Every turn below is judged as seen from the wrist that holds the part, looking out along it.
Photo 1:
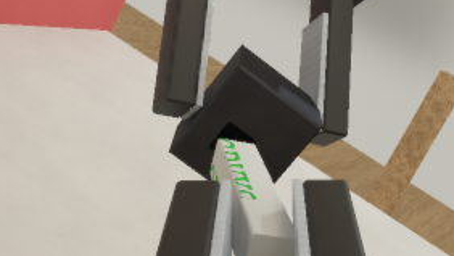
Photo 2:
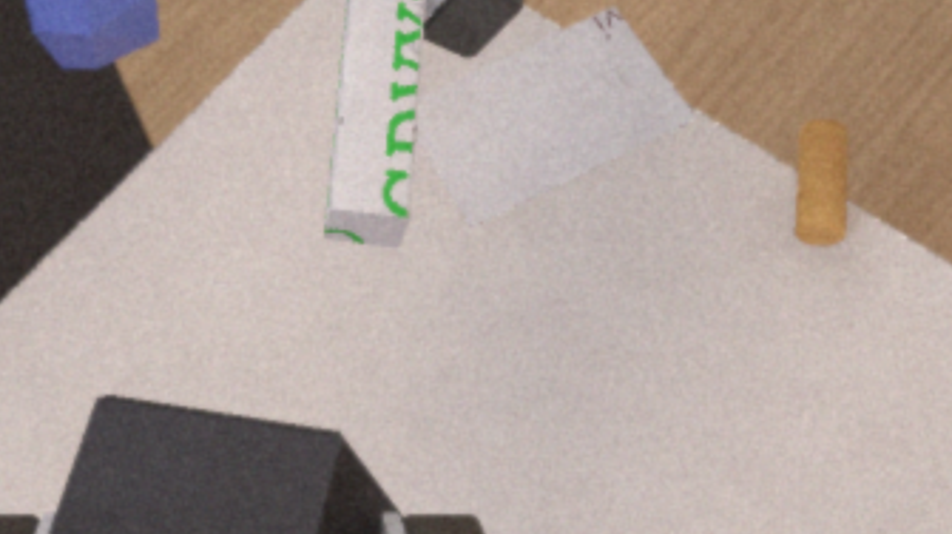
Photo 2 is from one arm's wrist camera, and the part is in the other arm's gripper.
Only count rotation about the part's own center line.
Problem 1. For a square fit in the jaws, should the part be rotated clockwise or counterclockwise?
Counterclockwise

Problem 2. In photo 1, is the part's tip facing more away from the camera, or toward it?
Away
